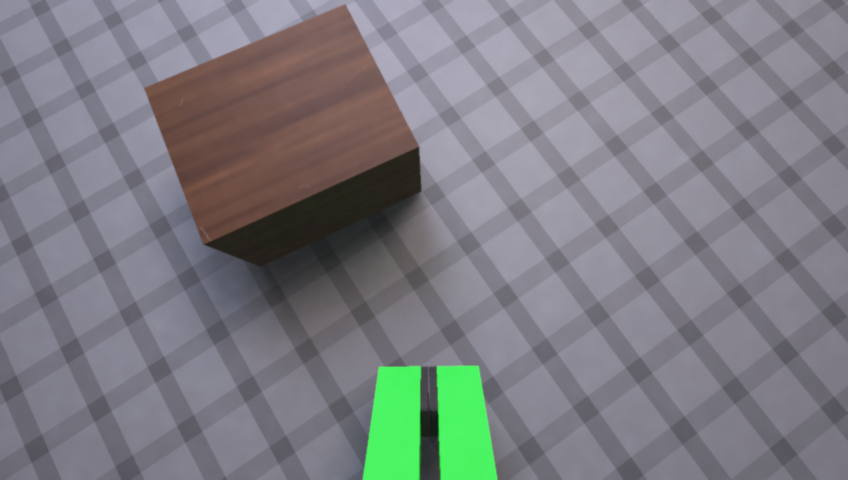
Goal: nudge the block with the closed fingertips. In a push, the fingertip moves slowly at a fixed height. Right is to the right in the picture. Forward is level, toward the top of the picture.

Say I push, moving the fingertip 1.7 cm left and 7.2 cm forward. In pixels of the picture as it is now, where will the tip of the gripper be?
(375, 151)

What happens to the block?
It slides, and turns counterclockwise by about 20° (seen from above).
